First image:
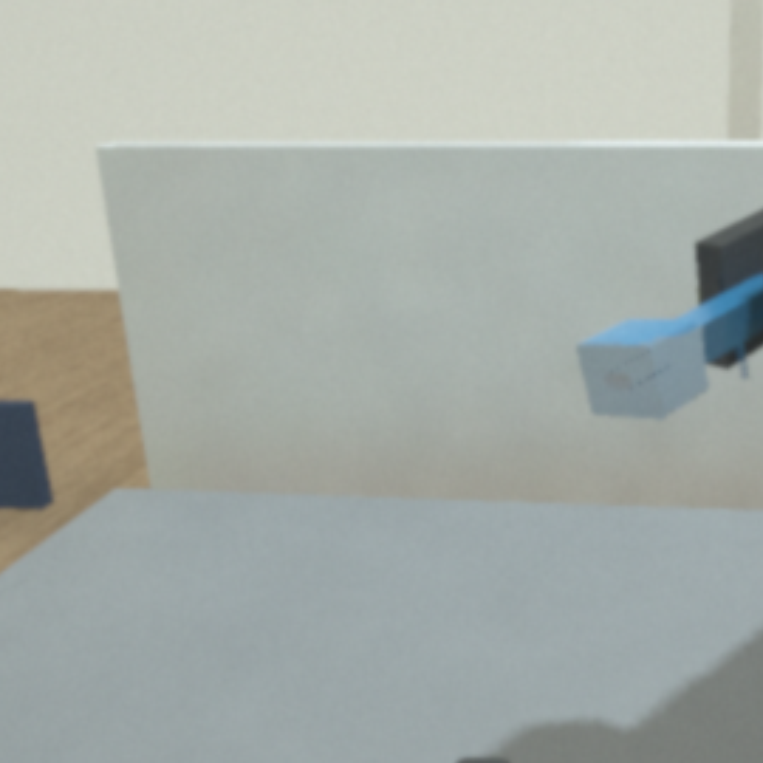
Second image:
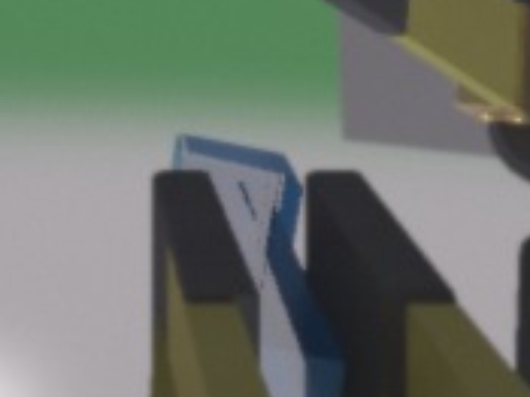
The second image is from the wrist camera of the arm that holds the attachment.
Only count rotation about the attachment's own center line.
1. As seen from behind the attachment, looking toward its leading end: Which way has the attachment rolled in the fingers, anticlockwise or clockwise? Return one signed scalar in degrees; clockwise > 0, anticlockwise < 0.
10

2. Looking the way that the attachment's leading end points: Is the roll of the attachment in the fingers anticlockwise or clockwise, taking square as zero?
Clockwise

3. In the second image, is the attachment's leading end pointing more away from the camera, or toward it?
Away
